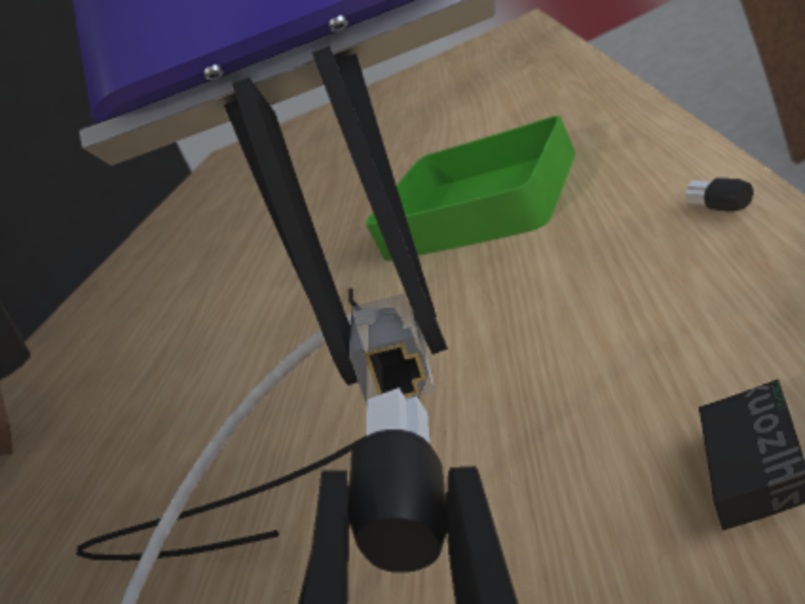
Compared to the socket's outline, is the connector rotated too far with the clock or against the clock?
against
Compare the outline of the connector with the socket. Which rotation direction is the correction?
Clockwise
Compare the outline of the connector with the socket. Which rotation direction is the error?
Counterclockwise
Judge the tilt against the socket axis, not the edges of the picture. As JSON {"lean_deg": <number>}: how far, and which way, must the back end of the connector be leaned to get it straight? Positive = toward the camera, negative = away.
{"lean_deg": 5}
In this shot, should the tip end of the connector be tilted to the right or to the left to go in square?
It should be tilted to the left.
